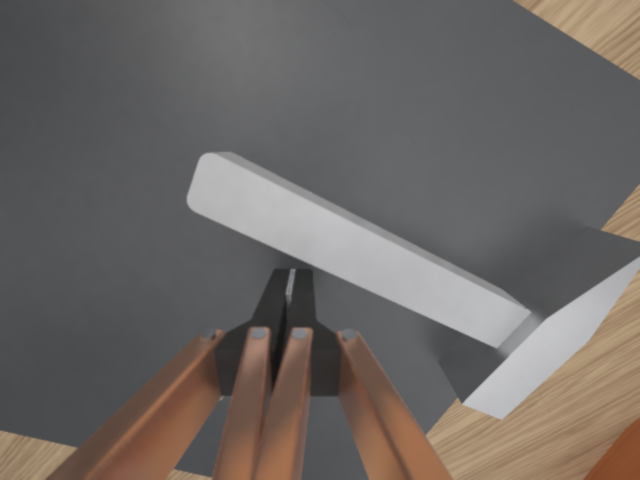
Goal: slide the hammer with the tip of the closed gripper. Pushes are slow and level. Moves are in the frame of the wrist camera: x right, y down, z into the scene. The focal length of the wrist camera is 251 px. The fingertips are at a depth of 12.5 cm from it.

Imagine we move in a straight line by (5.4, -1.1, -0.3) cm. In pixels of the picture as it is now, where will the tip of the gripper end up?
(403, 263)

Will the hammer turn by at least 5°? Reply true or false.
true

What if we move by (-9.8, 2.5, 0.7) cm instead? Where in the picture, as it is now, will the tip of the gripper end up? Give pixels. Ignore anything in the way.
(109, 330)
